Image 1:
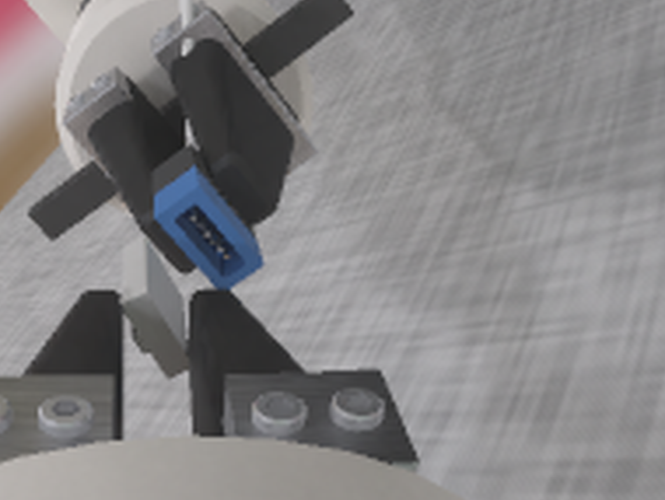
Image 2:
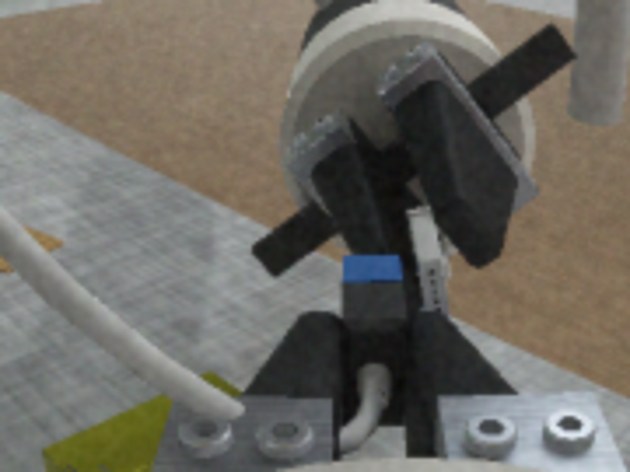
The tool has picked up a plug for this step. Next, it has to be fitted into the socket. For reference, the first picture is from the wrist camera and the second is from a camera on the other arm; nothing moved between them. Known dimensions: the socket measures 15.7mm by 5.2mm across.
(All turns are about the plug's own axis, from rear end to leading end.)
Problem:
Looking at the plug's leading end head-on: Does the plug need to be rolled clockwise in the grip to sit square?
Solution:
no

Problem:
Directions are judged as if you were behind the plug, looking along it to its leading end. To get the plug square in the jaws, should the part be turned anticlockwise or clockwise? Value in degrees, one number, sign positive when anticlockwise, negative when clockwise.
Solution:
-28.5
